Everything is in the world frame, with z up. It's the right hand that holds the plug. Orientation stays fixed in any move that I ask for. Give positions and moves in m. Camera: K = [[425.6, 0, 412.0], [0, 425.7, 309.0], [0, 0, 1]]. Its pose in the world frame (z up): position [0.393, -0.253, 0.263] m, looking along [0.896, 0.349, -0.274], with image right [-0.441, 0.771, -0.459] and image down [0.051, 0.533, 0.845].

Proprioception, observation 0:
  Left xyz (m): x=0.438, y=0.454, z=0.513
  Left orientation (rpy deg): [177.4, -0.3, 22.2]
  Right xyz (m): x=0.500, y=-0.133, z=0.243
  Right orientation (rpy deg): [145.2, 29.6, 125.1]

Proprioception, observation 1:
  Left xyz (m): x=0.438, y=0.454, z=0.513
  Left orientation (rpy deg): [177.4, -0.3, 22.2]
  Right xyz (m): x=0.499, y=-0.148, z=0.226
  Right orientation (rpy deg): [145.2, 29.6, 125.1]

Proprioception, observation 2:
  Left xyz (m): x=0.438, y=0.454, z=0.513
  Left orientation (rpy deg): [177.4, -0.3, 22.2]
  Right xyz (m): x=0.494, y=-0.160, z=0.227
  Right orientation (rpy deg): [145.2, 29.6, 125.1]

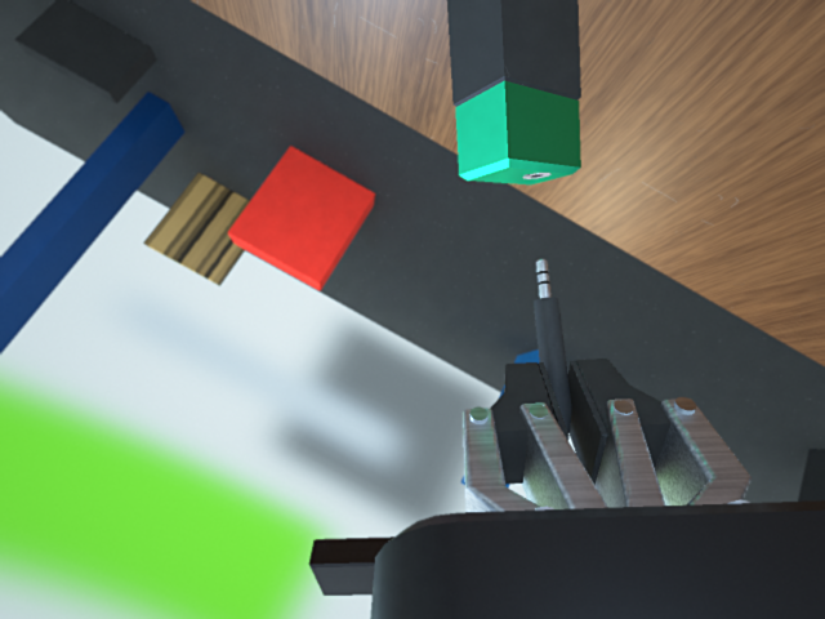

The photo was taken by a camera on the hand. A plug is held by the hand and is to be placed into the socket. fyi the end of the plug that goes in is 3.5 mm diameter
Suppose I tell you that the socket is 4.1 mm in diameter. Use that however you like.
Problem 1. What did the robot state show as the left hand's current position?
x=0.438, y=0.454, z=0.513
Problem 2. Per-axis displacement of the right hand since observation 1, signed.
x=-0.005, y=-0.012, z=0.001
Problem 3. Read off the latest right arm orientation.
[145.2, 29.6, 125.1]
